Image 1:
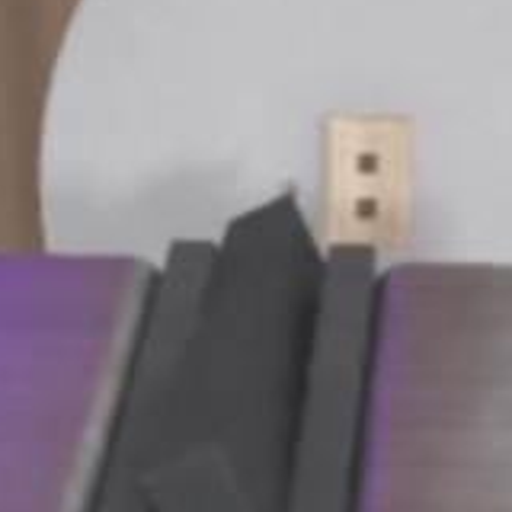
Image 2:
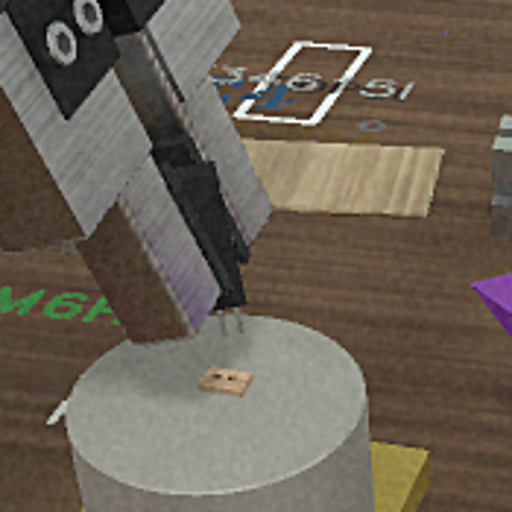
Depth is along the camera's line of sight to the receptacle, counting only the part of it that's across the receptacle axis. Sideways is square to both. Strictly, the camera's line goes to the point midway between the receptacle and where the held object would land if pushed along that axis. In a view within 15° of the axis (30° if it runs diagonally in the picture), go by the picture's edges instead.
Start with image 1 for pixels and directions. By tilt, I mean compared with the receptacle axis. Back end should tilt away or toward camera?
toward
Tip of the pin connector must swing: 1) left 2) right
2
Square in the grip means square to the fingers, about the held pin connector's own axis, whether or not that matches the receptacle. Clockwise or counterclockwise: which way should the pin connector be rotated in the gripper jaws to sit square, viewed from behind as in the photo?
Clockwise
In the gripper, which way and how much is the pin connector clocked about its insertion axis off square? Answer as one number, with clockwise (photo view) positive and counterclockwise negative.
-27°
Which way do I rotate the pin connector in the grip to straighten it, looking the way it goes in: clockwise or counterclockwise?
clockwise
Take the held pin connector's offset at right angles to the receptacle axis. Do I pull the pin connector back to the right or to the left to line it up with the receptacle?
right
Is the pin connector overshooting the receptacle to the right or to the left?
left
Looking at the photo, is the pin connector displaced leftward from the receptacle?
Yes
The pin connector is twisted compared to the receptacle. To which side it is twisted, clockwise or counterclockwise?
Counterclockwise
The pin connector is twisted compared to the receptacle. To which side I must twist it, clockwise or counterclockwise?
Clockwise
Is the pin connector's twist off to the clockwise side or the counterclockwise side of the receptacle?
counterclockwise
